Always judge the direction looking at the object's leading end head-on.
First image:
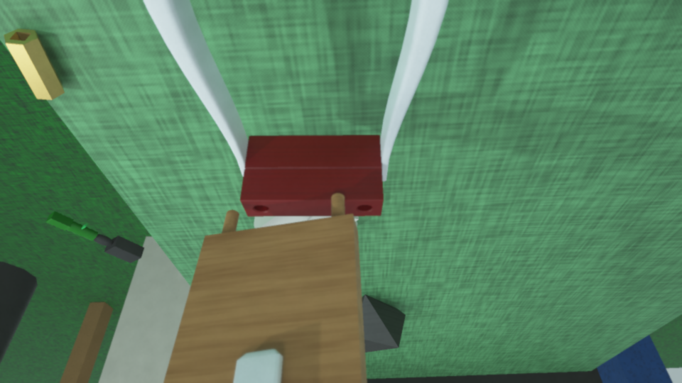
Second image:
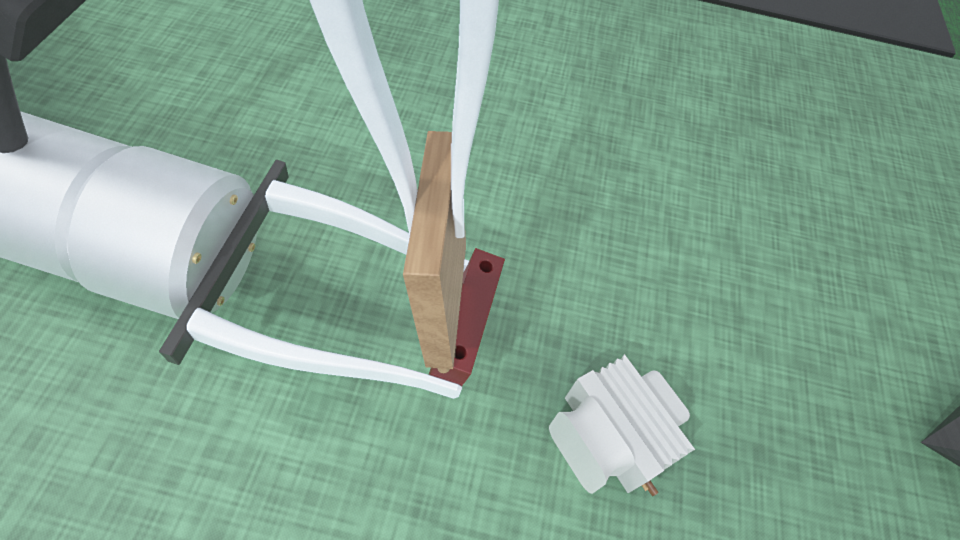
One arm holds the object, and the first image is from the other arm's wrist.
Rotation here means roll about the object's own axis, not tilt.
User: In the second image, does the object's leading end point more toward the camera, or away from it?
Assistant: away

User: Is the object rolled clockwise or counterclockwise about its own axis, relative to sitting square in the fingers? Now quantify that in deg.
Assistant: 6° counterclockwise

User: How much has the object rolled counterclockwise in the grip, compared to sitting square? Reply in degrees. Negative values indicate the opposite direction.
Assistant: 6
